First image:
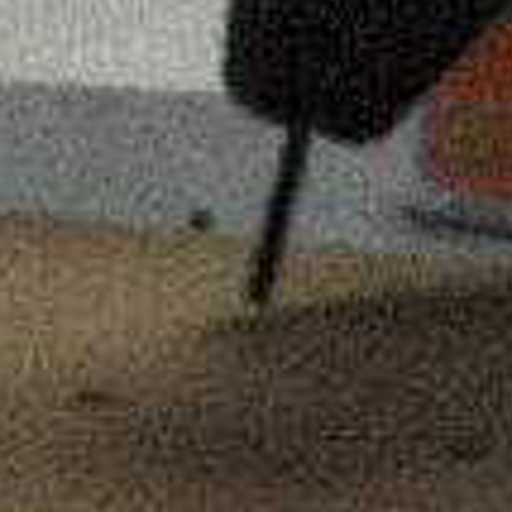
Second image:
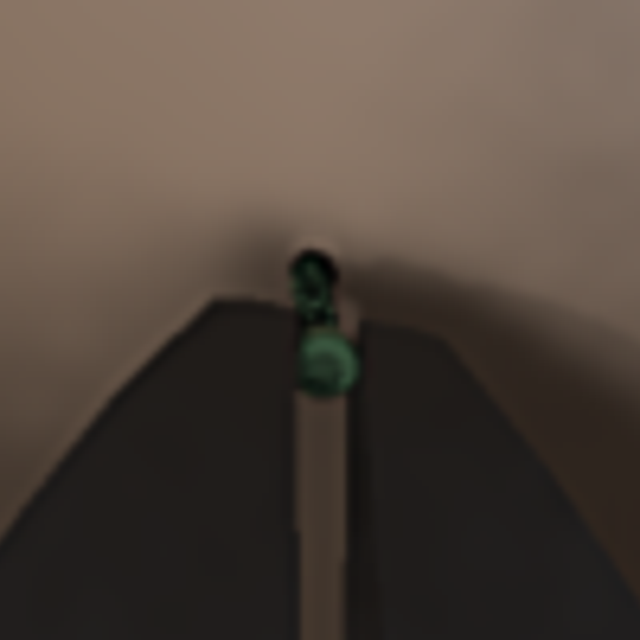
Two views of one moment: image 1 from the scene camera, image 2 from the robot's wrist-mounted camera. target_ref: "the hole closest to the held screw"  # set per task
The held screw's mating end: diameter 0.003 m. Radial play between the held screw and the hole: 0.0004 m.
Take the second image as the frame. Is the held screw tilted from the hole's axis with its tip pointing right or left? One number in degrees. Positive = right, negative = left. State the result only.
-17
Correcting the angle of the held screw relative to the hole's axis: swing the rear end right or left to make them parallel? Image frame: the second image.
Left
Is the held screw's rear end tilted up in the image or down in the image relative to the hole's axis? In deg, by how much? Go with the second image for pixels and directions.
2° down
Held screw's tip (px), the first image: (255, 304)
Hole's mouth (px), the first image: (255, 322)
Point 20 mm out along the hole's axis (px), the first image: (266, 82)
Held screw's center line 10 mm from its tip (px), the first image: (285, 186)
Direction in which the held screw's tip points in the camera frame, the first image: [-0.22, 0.97, 0.14]
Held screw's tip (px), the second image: (309, 276)
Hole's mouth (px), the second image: (313, 272)
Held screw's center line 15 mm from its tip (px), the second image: (320, 342)
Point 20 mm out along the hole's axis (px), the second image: (238, 348)
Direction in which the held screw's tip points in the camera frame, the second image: [-0.04, -0.33, 0.94]
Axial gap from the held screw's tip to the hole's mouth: 0.15 cm
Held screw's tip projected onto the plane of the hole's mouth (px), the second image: (314, 271)
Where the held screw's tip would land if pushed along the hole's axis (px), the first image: (255, 322)
